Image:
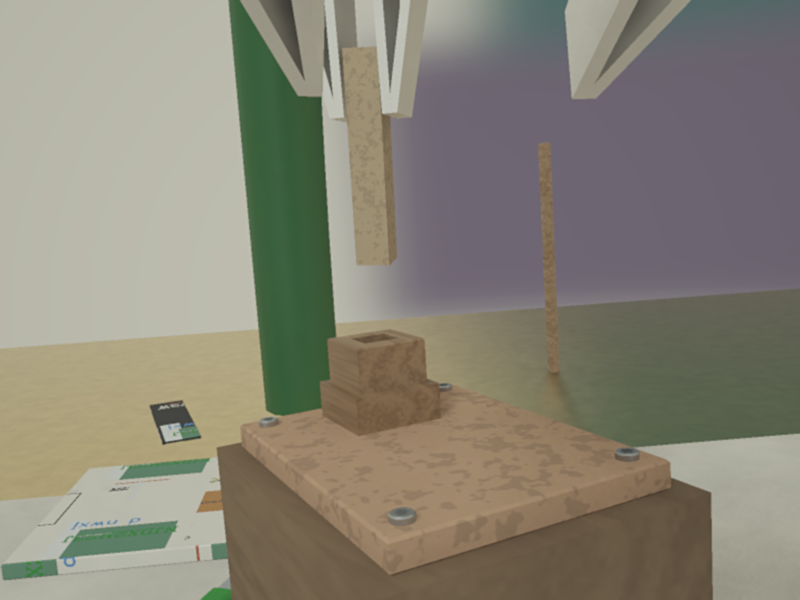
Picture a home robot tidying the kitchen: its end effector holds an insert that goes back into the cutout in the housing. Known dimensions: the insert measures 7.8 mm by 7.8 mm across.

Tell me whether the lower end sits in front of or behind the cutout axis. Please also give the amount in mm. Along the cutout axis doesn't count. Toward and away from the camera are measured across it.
behind, 1 mm

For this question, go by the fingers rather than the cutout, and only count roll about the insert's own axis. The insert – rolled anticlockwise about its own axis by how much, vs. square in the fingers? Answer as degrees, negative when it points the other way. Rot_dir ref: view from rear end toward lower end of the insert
0

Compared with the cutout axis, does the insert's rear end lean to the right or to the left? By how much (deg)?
right, 1°

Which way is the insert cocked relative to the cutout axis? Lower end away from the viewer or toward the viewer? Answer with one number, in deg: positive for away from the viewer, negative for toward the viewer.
+9

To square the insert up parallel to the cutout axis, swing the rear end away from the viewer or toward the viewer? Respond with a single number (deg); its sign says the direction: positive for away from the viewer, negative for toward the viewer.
+9

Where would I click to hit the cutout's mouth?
(374, 338)

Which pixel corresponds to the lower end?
(377, 261)

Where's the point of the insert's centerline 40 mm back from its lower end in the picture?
(366, 84)

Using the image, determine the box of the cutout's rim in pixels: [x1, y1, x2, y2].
[349, 333, 400, 343]

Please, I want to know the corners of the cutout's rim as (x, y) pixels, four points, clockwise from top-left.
(349, 338), (383, 333), (400, 337), (365, 343)

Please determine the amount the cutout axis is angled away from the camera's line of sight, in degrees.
80°

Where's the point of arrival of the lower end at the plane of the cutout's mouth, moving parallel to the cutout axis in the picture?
(382, 336)

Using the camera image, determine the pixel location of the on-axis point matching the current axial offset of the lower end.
(369, 262)

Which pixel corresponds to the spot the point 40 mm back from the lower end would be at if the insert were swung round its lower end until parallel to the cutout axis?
(364, 85)
